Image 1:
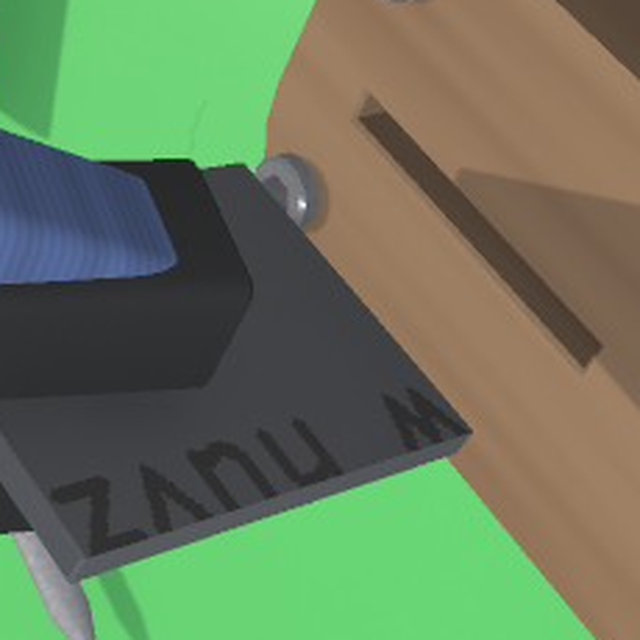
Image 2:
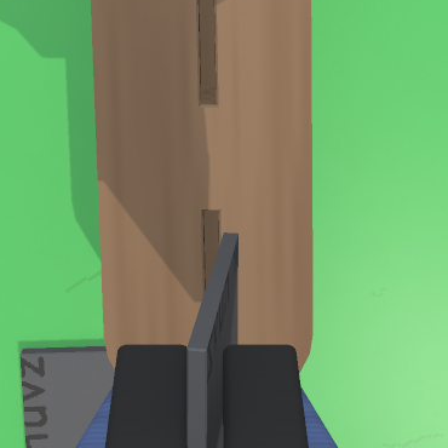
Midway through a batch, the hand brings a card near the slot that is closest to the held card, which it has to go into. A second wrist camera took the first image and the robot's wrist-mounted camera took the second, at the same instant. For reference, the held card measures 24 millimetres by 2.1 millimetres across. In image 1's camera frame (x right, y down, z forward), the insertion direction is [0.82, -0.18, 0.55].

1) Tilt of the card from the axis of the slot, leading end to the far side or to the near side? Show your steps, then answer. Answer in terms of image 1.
If it were straight, the card would be seen about 50° from end-on
It's seen about 42° from end-on
Its back end leans 50 - 42 = 8° to the near side, so its leading end points to the far side
Final answer: far side

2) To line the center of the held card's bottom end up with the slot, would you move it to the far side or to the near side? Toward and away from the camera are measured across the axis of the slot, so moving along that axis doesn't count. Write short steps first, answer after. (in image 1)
Image 1: leading end at (346, 300), slot at (468, 225)
Image 2: leading end at (230, 313), slot at (212, 285)
Let g be the gap along the axis, d the offset away from image 1's camera, and s the offset downward in image 1
s ≈ 2.4 mm
In image 1 it looks 8.7 mm out along the axis: 0.71 g + 0.7 d - 0.01 s = 8.7
In image 2 it looks 2.6 mm across the axis (right is positive): 0.84 d + 0.54 s = 2.6
Solving: g = 10.8 mm, d = 1.6 mm
Final answer: near side

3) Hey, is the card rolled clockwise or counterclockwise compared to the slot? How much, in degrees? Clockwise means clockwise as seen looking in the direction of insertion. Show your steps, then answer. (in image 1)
Across its leading end, its midline runs from (238, 173) to (467, 442)
Matched to the slot, that would run from (236, 175) to (469, 439)
So it's rolled about 1° clockwise
Final answer: clockwise, 1°

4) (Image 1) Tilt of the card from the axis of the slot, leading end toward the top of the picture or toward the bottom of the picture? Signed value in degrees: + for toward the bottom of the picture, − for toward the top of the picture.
3
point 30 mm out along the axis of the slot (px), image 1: (107, 330)
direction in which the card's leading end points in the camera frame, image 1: [0.75, -0.10, 0.65]
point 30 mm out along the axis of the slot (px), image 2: (214, 405)
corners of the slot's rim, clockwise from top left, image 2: (202, 211), (218, 211), (221, 358), (206, 358)
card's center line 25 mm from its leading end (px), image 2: (206, 418)
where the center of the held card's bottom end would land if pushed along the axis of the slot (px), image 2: (228, 277)
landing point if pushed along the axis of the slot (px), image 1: (464, 264)

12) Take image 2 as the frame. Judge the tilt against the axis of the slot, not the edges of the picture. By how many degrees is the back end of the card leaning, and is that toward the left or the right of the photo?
8°, toward the left.

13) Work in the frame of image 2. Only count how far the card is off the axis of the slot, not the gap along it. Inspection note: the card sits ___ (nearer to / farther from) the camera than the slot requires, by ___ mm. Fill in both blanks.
Nearer to, 1.2 mm
